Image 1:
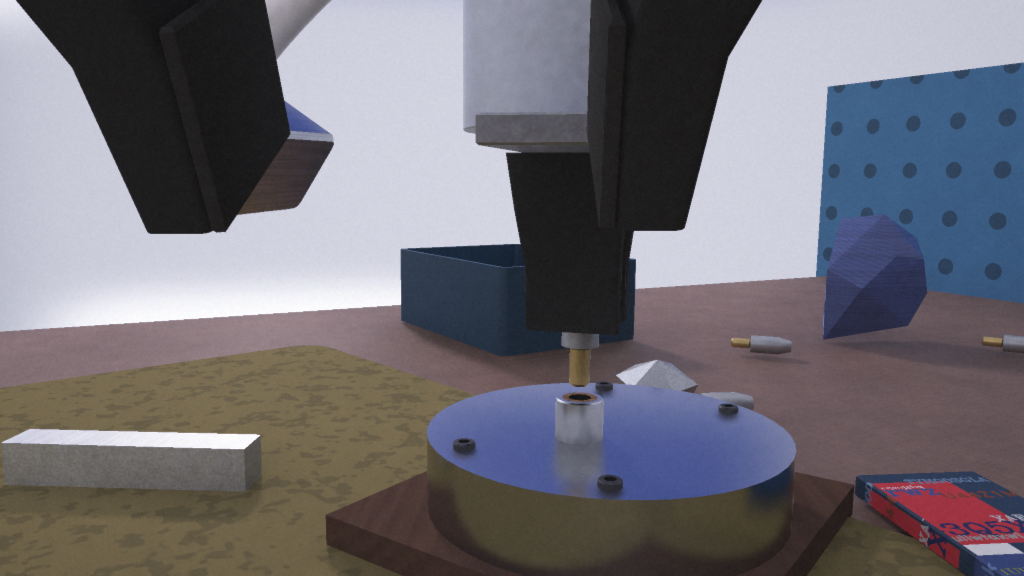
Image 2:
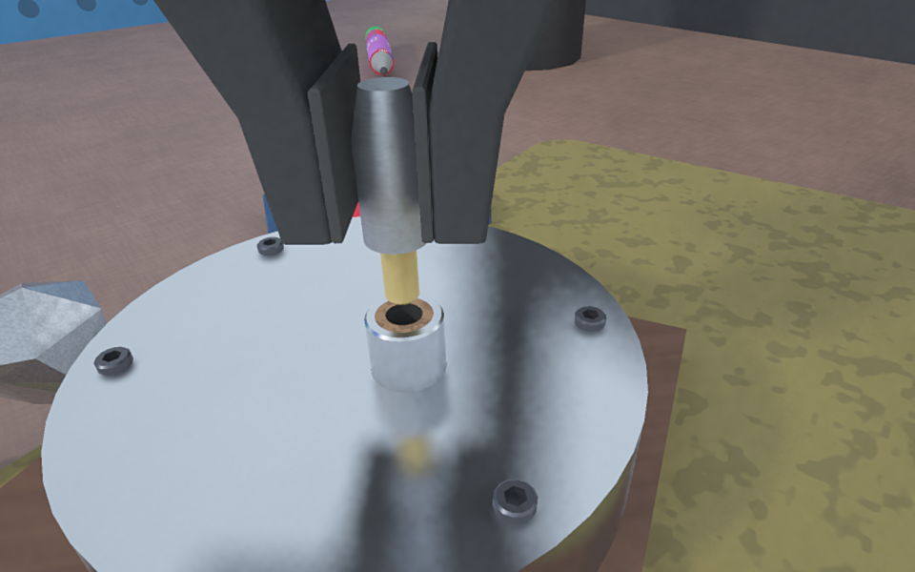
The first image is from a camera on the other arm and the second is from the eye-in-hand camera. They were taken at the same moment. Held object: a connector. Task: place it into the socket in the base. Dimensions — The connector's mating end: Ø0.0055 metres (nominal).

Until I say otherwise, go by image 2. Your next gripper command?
It's lined up and straight, so guide it straight in.
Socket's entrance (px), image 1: (579, 397)
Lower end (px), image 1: (579, 385)
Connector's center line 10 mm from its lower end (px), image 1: (580, 348)
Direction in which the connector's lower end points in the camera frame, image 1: [-0.01, 0.99, 0.14]
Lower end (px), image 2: (402, 298)
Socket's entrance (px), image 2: (404, 314)
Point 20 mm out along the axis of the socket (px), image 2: (393, 201)
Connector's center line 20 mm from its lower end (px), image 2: (392, 180)
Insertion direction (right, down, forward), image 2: [0.02, 0.83, 0.56]
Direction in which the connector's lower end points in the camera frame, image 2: [0.02, 0.83, 0.56]
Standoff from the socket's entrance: 3 mm
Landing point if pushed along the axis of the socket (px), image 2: (404, 314)
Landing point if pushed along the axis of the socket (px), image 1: (579, 397)
